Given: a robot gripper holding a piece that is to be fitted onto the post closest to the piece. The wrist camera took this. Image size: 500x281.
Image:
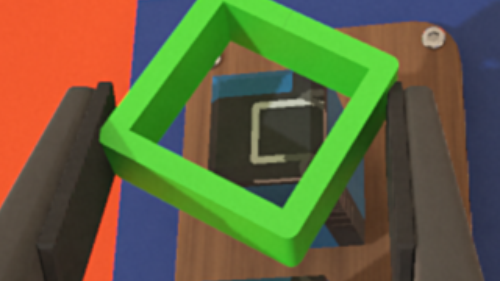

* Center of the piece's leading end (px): (257, 135)
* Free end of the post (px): (263, 119)
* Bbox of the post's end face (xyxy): [215, 72, 310, 167]
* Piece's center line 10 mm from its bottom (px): (252, 105)
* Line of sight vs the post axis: 27.5°
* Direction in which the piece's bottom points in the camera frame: [0.00, 0.49, 0.87]
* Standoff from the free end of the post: 7.2 mm
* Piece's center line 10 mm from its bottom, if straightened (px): (240, 110)
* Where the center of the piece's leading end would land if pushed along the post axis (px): (268, 151)

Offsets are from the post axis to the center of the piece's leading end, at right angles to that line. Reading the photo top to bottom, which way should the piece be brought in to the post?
Toward the top

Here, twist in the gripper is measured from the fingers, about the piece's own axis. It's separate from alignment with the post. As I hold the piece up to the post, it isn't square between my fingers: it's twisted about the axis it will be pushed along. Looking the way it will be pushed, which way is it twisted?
Clockwise

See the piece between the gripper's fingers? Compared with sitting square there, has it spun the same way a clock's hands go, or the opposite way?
It has spun the same way as a clock's hands, by 28.6°.

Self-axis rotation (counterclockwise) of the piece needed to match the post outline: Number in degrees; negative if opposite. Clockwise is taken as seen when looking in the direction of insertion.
28.6

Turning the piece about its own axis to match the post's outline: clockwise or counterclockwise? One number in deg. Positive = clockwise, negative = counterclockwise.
-28.6

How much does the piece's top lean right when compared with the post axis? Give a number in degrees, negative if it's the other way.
10.3

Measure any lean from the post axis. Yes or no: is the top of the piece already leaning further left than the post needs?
no

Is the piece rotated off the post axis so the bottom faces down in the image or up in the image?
Down

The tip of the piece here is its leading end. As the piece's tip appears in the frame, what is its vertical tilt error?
Tip tilted down
